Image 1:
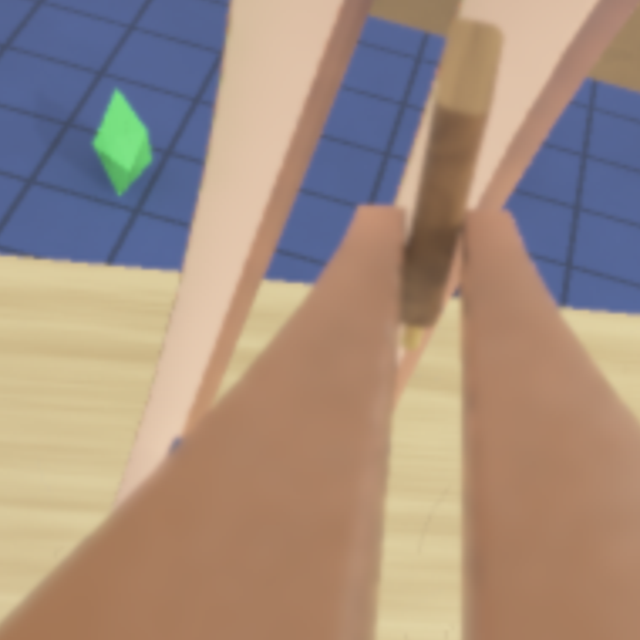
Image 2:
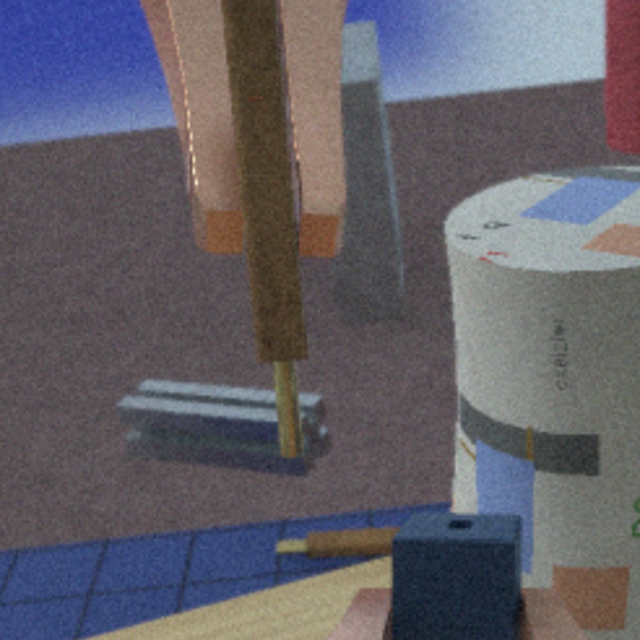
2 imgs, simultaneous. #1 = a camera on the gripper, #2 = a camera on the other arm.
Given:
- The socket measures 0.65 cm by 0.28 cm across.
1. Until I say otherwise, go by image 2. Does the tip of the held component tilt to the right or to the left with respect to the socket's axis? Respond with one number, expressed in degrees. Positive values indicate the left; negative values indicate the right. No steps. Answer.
-4.2

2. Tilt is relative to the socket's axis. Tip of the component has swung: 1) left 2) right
2

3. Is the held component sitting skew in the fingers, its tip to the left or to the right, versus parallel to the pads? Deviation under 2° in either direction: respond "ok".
Right

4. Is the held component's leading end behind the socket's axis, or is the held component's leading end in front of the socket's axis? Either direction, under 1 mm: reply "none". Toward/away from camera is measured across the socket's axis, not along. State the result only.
In front

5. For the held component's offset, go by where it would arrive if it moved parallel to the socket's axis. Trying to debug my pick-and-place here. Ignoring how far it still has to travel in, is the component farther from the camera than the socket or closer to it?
Closer

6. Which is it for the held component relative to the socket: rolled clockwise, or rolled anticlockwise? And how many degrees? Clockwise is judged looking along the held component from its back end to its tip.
Anticlockwise, 10.1°

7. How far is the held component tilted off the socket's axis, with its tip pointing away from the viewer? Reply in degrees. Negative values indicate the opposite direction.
-0.3

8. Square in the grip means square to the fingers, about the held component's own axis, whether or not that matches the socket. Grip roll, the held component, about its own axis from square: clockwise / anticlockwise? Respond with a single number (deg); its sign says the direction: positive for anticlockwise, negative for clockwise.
-7.5

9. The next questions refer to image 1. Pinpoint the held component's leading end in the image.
[413, 327]

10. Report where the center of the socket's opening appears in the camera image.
[201, 528]

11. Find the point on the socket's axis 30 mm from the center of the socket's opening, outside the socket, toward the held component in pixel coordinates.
[173, 402]

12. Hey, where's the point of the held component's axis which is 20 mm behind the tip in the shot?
[434, 231]

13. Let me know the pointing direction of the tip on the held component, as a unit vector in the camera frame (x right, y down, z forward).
[-0.12, 0.53, 0.84]

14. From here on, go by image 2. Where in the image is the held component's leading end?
[293, 454]

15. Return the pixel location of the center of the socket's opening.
[460, 525]

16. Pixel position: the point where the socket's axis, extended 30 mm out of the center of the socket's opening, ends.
[462, 262]

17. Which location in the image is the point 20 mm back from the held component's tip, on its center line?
[272, 243]

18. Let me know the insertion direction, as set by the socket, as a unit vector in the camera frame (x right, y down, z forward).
[-0.01, 0.97, 0.23]

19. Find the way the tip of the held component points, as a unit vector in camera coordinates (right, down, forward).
[0.07, 0.97, 0.23]

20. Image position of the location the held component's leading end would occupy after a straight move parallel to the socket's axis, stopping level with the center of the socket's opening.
[295, 563]

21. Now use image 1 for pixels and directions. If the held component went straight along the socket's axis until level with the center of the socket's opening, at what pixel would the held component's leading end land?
[410, 375]

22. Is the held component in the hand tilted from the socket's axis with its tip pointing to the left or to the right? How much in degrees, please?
Left, 4.0°

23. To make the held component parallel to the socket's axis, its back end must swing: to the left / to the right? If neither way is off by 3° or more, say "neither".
Left

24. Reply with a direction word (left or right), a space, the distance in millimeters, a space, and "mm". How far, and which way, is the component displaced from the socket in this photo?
right 23.4 mm

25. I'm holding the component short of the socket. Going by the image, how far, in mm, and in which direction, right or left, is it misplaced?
23.4 mm, right
